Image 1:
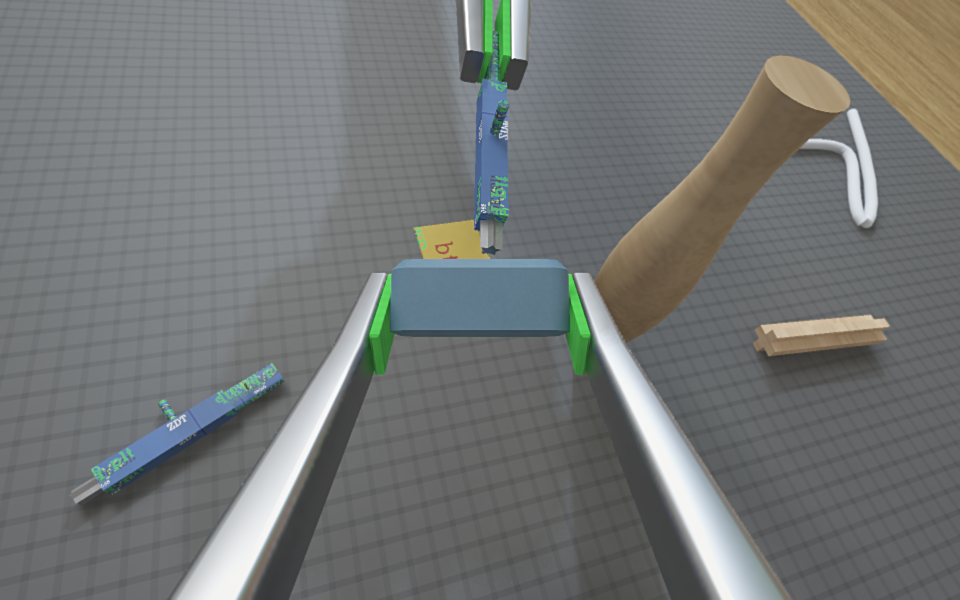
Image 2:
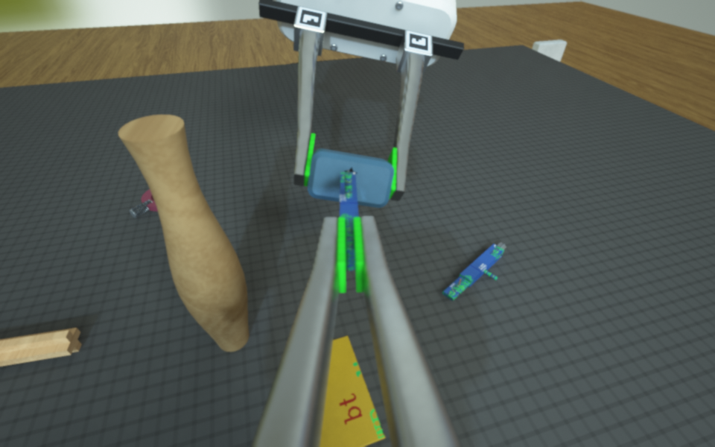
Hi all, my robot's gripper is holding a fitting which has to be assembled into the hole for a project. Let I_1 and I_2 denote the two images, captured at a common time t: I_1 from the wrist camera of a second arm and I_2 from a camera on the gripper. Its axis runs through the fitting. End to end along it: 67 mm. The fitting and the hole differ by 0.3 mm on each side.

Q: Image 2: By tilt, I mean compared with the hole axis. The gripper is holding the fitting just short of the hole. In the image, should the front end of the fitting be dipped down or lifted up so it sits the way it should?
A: down
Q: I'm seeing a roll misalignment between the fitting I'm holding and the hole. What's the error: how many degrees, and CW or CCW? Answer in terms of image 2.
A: 12° CCW
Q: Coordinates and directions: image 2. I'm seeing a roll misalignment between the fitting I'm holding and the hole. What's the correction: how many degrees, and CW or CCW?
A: 12° CW
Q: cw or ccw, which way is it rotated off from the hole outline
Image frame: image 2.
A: ccw
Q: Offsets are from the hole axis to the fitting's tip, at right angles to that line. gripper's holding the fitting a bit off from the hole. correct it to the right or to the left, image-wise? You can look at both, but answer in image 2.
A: to the right
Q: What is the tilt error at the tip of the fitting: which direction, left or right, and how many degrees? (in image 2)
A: Right, 3°
